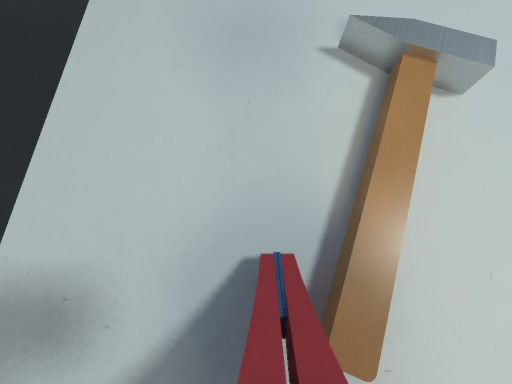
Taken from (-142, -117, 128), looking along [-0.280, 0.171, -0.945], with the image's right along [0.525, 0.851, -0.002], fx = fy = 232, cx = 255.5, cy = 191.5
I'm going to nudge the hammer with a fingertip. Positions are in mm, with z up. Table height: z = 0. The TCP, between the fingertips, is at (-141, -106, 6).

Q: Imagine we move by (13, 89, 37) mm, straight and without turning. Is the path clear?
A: No.

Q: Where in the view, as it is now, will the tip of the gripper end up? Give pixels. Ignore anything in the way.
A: (484, 166)

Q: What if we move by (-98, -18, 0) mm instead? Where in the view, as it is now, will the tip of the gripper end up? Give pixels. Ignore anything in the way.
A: (163, 136)
